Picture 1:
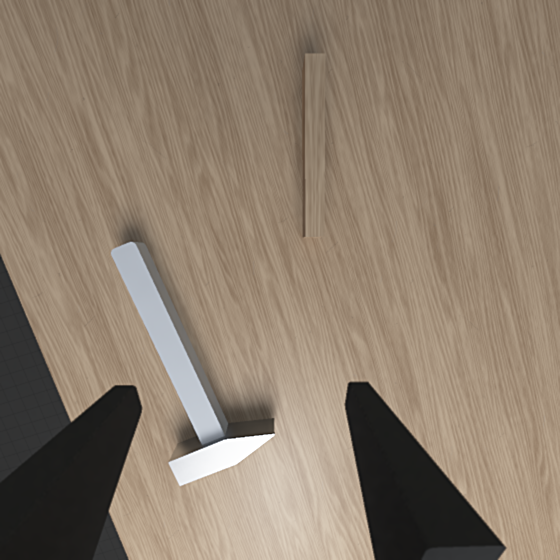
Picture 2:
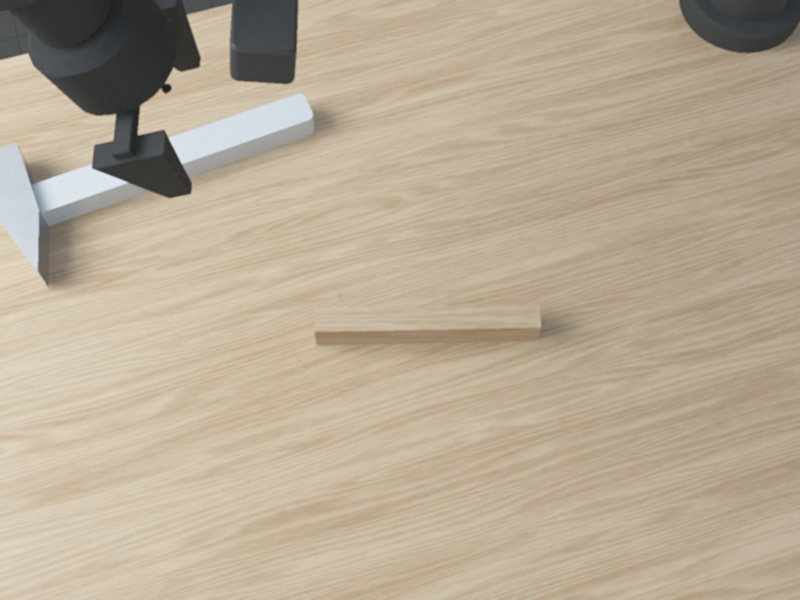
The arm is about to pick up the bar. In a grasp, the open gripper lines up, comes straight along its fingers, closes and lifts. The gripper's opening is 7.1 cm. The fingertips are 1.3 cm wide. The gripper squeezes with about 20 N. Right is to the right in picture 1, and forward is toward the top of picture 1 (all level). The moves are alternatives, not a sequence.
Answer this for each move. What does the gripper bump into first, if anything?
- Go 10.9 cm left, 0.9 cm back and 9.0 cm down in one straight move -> Nothing
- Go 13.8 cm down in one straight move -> Nothing
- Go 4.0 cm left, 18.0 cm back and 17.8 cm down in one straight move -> The hammer
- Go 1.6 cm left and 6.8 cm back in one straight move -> Nothing
